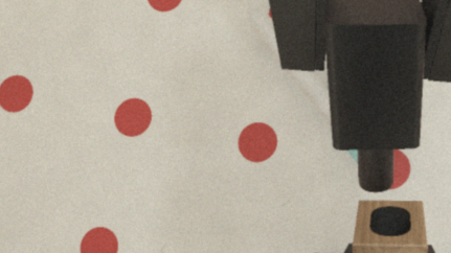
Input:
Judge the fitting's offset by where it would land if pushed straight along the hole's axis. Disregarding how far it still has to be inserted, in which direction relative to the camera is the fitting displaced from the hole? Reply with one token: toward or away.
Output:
away
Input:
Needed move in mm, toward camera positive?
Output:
1.7 mm
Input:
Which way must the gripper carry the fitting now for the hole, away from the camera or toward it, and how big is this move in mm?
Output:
Toward the camera, 1.7 mm.
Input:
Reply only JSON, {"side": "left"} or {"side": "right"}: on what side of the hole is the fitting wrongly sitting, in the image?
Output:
{"side": "left"}
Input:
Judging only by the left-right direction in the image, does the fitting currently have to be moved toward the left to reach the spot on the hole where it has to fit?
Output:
No
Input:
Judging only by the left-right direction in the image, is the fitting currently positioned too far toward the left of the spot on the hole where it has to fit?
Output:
Yes
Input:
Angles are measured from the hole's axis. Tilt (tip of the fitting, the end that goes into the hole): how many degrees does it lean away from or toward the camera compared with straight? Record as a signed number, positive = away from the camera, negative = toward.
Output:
11°
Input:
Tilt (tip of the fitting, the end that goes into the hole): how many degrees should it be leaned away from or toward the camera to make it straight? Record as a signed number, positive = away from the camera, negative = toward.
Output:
-11°
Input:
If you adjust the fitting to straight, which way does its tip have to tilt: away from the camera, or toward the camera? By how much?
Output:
Toward the camera, 11 degrees
